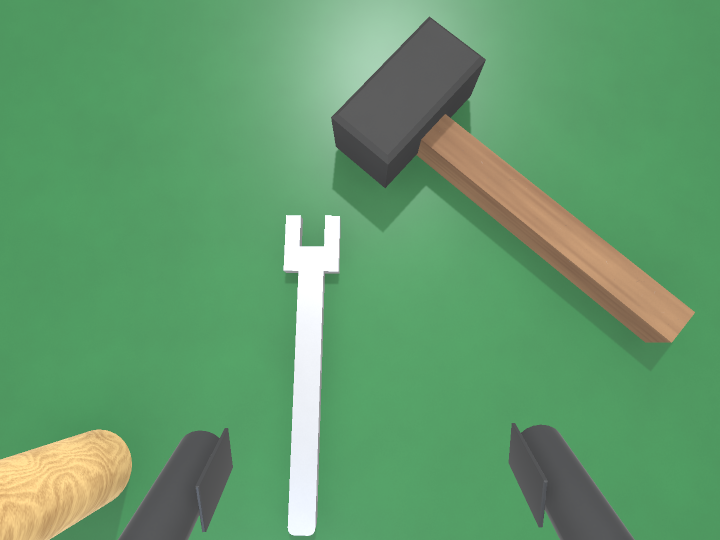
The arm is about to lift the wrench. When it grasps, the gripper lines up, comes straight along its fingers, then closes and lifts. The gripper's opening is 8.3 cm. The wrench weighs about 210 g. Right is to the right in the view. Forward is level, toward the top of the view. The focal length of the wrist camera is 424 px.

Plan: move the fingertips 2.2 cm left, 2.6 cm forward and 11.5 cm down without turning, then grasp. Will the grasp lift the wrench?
Yes
